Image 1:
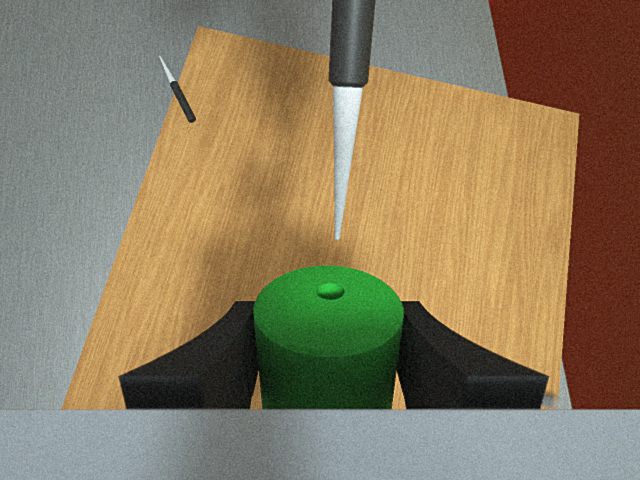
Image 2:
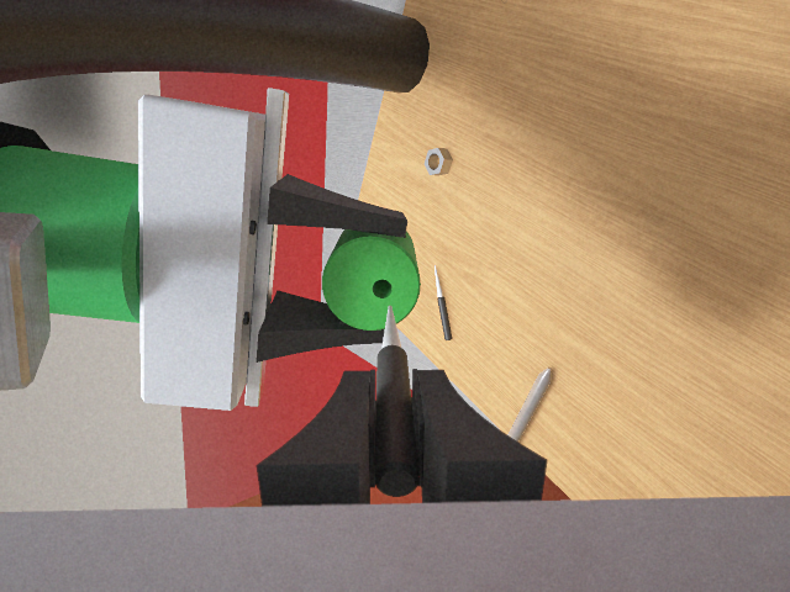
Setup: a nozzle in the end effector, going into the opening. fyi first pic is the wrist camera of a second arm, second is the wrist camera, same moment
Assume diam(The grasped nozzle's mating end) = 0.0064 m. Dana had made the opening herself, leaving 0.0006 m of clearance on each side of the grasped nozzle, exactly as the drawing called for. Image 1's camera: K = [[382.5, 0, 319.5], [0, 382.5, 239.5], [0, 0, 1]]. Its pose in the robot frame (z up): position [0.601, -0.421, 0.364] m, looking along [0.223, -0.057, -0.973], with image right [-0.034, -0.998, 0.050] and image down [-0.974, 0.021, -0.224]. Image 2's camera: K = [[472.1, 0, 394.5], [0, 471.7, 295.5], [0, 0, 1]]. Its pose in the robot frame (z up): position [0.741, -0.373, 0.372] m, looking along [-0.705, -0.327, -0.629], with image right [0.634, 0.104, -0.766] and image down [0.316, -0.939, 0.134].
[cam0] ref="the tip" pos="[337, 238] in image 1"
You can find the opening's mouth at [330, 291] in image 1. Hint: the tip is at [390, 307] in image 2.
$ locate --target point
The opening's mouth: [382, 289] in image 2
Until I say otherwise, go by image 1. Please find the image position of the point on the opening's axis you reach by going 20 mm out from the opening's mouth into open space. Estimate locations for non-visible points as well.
[331, 221]
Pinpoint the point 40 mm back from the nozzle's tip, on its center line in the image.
[349, 66]
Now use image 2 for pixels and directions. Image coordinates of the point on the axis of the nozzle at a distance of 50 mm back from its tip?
[393, 383]
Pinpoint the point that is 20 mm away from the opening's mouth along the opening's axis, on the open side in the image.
[381, 307]
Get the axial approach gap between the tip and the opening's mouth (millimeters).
13.9 mm
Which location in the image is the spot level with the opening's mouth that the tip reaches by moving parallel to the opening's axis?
[390, 294]
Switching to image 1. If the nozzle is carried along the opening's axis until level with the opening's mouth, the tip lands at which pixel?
[336, 284]
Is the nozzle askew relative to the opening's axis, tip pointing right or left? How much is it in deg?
left, 2°
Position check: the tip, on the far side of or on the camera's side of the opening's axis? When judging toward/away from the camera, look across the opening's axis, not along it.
far side
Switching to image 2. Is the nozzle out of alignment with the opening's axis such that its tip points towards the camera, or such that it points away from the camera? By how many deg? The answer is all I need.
towards, 3°
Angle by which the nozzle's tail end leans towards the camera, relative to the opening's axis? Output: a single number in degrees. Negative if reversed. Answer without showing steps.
-3
